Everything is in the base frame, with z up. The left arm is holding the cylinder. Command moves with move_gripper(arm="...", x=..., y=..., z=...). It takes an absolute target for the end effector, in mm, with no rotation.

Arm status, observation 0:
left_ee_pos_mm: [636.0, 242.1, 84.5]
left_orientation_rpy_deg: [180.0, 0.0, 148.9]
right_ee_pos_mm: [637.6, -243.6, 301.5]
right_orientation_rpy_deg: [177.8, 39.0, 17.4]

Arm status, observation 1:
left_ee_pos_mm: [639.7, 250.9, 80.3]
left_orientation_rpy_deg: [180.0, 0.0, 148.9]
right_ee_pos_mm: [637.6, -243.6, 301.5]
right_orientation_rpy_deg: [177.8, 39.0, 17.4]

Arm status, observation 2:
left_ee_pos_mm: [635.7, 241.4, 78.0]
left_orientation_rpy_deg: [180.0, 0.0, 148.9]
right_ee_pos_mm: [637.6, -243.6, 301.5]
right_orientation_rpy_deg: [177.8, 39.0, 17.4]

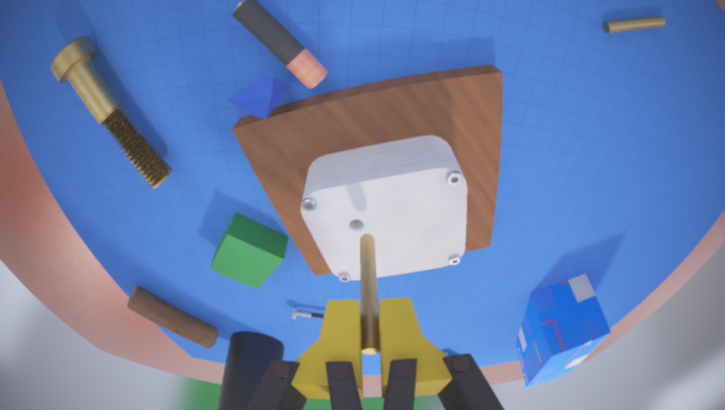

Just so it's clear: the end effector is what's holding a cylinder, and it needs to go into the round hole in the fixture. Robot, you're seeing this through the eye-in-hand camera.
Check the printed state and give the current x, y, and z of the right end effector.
[637.6, -243.6, 301.5]
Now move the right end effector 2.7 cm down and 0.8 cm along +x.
move_gripper(arm="right", x=645.6, y=-243.6, z=274.5)
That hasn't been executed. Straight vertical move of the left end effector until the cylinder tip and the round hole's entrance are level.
move_gripper(arm="left", x=635.7, y=241.4, z=71.0)
